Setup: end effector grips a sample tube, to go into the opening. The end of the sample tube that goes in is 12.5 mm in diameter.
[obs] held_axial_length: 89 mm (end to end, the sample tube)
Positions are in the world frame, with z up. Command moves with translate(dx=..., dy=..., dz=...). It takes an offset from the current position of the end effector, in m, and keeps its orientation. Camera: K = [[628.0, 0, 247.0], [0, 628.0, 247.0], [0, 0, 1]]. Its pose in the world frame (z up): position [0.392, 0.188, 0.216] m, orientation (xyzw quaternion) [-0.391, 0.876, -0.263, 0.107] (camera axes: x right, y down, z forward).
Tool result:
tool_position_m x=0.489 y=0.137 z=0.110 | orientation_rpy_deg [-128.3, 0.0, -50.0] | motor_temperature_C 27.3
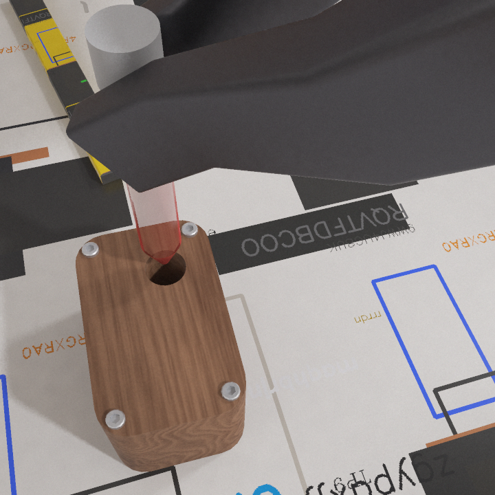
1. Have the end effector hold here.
translate(dx=0.000, dy=0.000, dz=0.000)
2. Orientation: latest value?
[-128.3, 0.0, -50.0]
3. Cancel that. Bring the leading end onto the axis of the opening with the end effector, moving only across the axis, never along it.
translate(dx=0.000, dy=0.000, dz=0.000)
